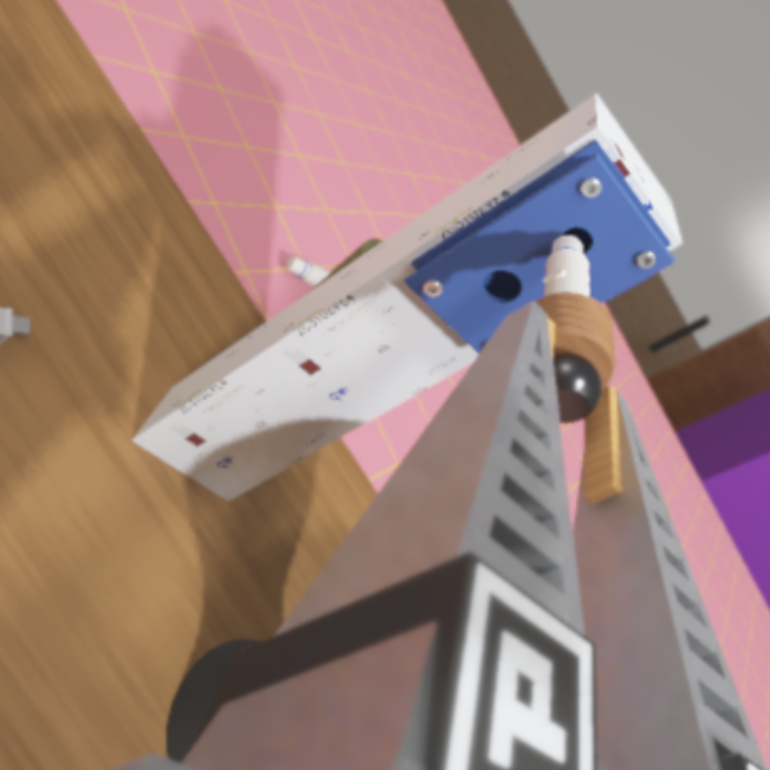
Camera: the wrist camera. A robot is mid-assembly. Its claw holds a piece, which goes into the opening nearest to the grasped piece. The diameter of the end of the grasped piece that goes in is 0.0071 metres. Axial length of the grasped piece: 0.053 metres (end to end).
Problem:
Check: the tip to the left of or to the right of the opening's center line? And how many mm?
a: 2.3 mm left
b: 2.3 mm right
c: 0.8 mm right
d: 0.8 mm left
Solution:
a
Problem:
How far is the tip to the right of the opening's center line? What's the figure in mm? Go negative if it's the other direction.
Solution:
-2.3
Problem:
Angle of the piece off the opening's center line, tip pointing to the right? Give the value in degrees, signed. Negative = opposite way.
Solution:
-1
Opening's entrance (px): [576, 241]
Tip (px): [567, 247]
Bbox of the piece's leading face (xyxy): [552, 235, 581, 260]
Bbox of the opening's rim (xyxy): [561, 228, 591, 254]
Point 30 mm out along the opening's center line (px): [576, 316]
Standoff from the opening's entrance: 2.9 mm
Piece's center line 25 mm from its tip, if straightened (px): [565, 310]
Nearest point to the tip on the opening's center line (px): [576, 247]
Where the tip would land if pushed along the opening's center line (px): [567, 241]
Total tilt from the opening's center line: 1°
